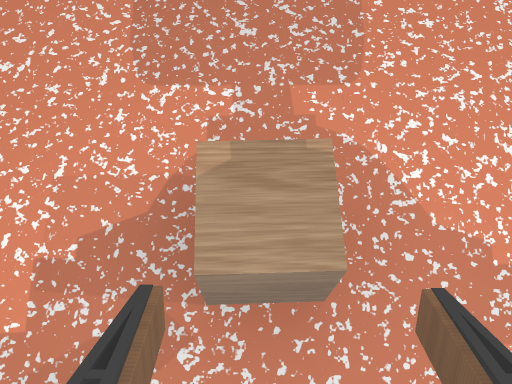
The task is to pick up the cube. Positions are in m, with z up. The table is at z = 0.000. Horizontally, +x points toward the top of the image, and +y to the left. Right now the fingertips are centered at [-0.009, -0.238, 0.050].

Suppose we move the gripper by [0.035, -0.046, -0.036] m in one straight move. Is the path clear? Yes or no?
No

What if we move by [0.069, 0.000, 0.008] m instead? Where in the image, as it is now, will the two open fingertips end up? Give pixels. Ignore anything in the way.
[180, 50] and [391, 54]
